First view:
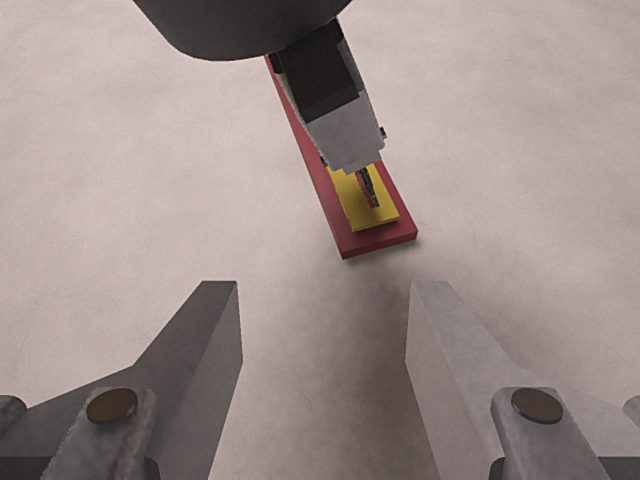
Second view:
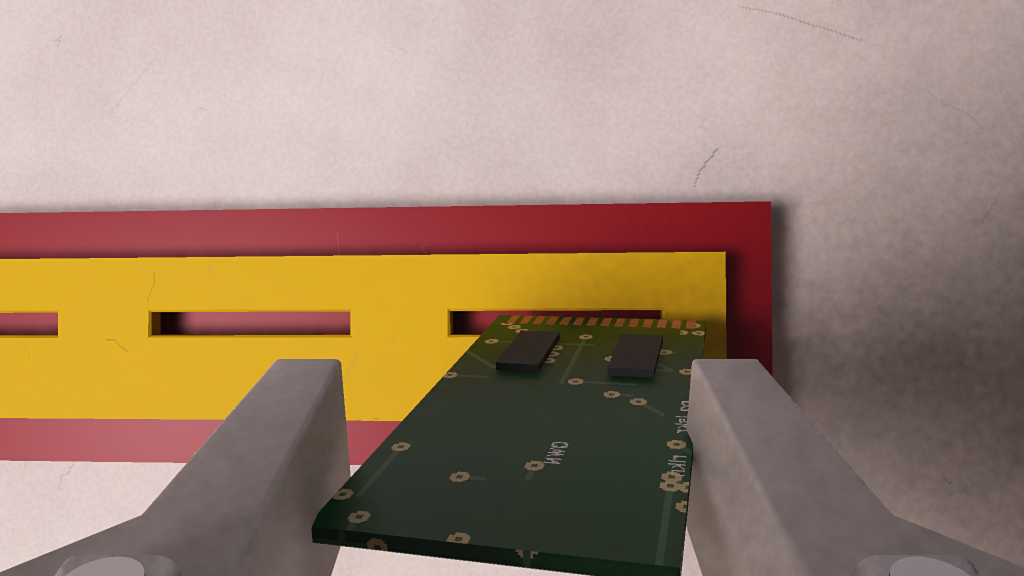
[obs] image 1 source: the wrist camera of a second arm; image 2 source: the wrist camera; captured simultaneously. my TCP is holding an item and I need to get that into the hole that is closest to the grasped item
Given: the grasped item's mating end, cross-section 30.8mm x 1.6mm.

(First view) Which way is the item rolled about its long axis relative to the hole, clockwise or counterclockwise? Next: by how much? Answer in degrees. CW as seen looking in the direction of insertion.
0°
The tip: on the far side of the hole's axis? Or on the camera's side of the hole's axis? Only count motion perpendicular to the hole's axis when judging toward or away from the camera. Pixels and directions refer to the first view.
Camera's side
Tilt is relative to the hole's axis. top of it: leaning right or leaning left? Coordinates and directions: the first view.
left
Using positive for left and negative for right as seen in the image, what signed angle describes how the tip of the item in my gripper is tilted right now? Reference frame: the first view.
-19°
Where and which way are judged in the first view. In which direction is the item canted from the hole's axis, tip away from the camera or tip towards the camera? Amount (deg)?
Towards, 3°
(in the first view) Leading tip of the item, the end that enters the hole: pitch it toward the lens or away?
Away
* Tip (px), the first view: (368, 188)
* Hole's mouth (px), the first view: (363, 184)
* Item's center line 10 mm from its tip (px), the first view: (363, 175)
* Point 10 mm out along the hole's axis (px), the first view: (364, 172)
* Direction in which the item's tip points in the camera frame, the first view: [0.34, 0.57, 0.75]
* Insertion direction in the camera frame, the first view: [0.01, 0.53, 0.85]
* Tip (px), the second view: (599, 322)
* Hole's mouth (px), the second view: (555, 322)
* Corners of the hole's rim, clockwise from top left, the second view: (449, 310), (662, 310), (662, 334), (449, 334)
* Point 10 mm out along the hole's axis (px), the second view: (553, 325)
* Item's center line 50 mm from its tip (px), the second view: (509, 498)
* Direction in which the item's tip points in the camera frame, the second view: [0.26, -0.27, 0.93]
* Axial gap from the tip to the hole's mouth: 4 mm
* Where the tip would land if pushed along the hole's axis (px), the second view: (598, 321)
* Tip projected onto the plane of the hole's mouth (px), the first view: (368, 193)
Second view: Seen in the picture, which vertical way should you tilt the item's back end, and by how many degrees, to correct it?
Up, 16°
